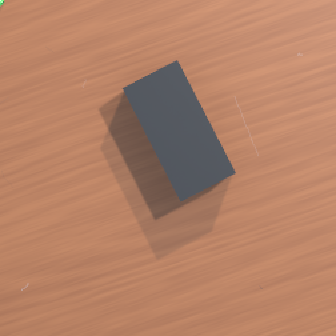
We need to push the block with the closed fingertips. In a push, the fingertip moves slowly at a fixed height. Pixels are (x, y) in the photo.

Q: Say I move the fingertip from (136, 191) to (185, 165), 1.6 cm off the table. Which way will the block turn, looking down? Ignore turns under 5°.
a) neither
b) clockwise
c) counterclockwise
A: c
